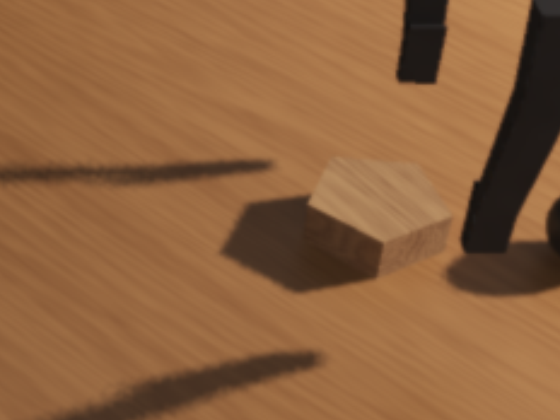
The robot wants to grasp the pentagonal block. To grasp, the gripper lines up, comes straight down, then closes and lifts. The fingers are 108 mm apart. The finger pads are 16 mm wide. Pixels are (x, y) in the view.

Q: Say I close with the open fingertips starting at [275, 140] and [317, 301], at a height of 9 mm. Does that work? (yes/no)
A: no
